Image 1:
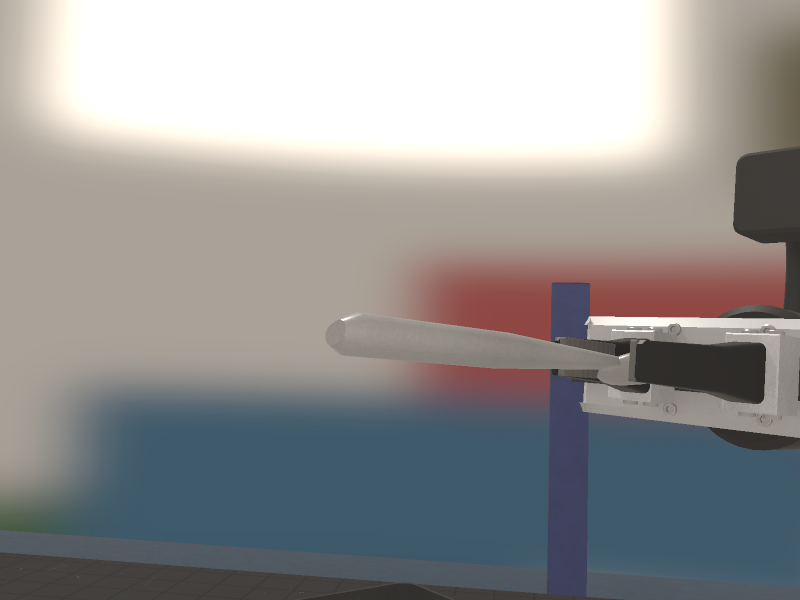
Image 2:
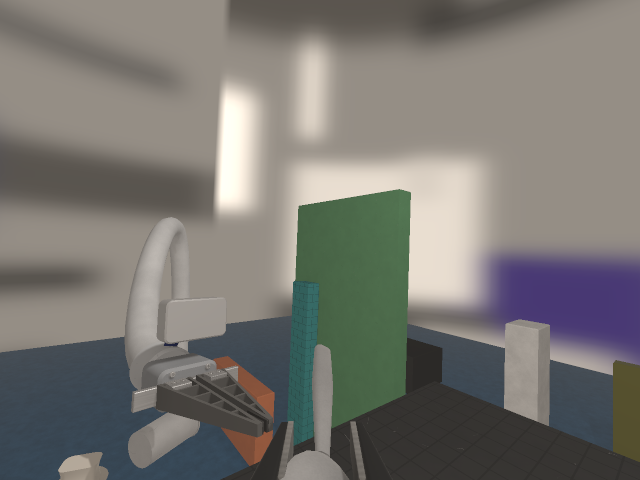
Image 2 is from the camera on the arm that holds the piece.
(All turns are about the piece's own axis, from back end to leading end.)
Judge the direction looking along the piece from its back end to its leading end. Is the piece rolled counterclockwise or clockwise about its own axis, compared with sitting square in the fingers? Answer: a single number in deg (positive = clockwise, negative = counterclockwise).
+26
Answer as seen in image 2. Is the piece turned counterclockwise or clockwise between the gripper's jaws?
clockwise
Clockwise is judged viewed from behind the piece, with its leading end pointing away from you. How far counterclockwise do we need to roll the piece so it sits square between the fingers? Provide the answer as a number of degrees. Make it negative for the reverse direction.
+26
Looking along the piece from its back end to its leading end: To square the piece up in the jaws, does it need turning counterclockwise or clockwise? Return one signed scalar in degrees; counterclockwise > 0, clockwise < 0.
+26
